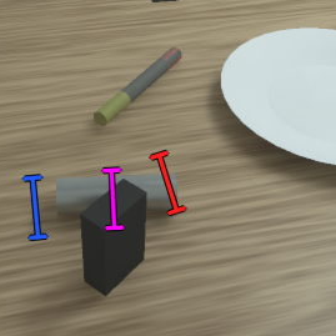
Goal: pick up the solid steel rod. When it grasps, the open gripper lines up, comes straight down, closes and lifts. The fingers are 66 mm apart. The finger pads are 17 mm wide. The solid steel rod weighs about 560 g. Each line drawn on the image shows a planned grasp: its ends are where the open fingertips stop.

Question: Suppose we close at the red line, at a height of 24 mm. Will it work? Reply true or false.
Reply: false
